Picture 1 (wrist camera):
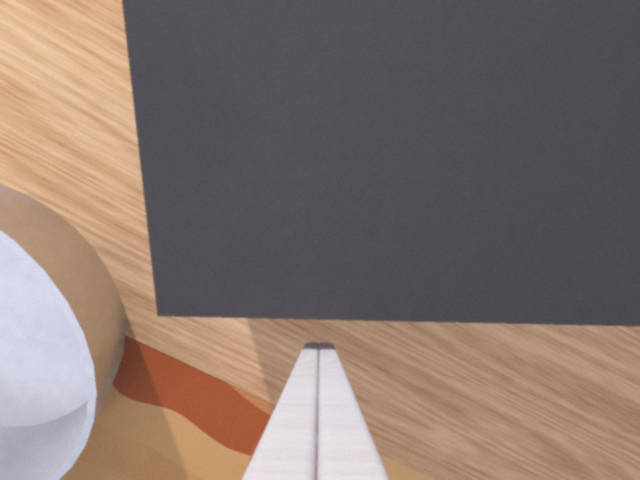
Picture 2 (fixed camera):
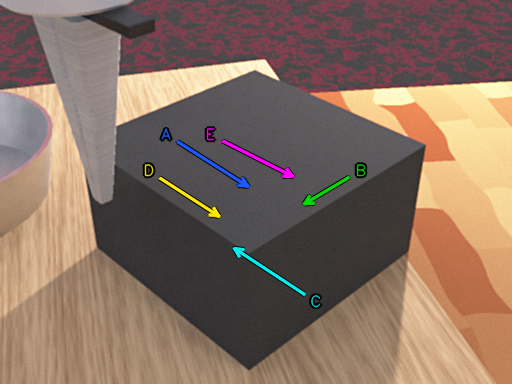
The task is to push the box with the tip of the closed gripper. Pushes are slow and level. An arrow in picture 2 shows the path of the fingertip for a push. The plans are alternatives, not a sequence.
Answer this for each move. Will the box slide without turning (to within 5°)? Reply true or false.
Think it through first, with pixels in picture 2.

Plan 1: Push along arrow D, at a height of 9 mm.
Center of mass: (252, 198)
Path: (160, 178) to (218, 215)
Looking along the push, its line passes 1 mm left of the center of mass.
That leaves almost no lever to turn it.
Answer: true

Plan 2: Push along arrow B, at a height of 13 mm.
Center of mass: (252, 198)
Path: (348, 177) to (304, 203)
The line of the push goes through the center of mass.
That leaves almost no lever to turn it.
Answer: true
